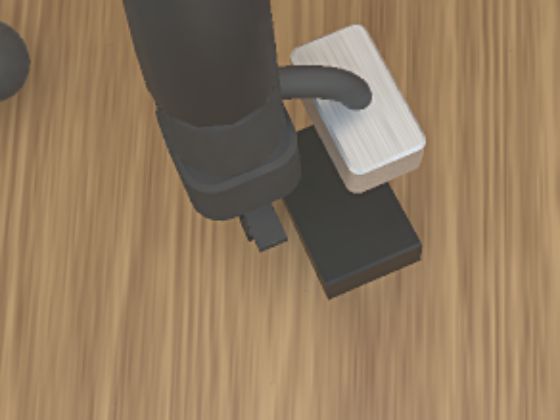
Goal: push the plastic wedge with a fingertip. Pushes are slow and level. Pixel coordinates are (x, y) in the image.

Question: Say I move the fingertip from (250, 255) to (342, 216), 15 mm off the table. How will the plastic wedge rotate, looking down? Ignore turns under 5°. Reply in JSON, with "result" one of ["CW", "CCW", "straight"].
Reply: {"result": "straight"}

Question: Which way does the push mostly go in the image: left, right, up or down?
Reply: right
